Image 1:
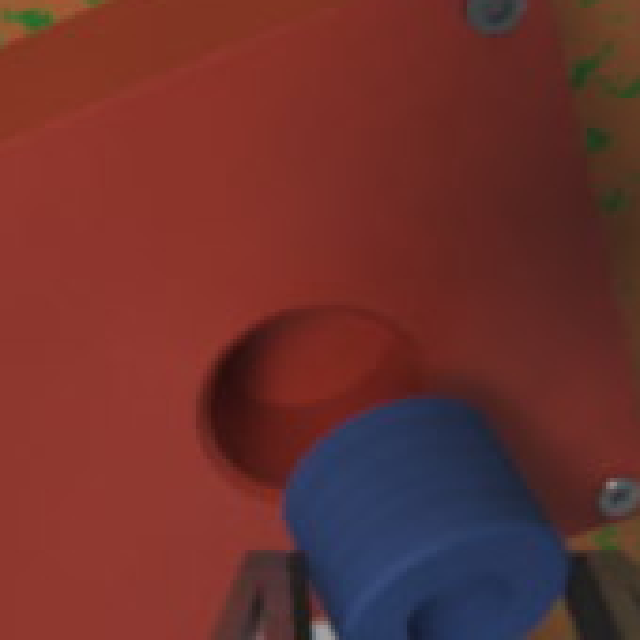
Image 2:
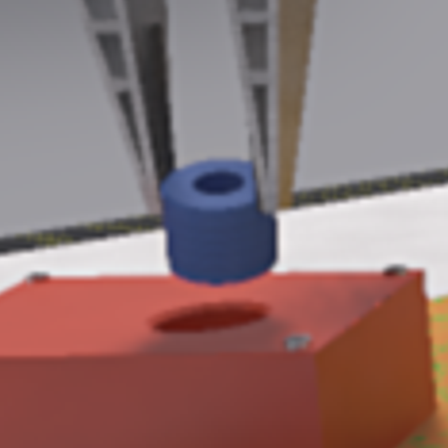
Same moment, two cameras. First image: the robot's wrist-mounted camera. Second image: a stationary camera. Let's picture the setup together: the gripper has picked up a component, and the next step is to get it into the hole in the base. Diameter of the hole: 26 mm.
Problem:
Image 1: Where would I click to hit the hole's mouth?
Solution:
[317, 412]
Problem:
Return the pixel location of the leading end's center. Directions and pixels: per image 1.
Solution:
[389, 481]
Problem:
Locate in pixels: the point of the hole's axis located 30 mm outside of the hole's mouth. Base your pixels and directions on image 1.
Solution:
[354, 577]
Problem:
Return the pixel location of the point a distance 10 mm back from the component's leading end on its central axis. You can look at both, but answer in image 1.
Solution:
[425, 548]
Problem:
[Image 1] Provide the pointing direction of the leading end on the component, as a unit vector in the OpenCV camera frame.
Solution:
[-0.29, -0.71, 0.64]
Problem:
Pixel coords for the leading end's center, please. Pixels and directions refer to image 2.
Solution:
[223, 258]
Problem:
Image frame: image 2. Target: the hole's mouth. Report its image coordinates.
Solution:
[209, 316]
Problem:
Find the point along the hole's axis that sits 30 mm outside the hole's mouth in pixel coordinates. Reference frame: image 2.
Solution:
[196, 185]
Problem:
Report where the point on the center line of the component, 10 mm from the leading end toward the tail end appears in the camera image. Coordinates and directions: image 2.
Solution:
[220, 218]
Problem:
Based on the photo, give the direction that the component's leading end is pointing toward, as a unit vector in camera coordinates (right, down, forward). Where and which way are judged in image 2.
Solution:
[-0.01, 0.92, 0.40]
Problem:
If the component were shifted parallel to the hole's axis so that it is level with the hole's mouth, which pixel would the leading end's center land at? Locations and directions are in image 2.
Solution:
[228, 319]
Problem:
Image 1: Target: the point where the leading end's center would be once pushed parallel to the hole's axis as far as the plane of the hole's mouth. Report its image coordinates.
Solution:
[370, 412]
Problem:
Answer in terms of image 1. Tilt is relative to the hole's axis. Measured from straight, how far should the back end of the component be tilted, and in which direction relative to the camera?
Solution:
14°, toward the camera
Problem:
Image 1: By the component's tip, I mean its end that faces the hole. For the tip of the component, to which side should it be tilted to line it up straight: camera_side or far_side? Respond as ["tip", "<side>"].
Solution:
["tip", "far_side"]
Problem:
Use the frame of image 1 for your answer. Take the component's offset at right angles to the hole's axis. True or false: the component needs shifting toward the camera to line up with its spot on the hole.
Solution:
True
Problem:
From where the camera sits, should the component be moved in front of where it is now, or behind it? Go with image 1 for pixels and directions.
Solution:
in front
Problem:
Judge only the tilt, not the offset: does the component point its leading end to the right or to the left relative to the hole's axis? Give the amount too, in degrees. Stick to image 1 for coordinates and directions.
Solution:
10 degrees left
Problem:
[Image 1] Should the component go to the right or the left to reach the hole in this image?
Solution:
The left
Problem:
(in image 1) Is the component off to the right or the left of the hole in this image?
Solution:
The right
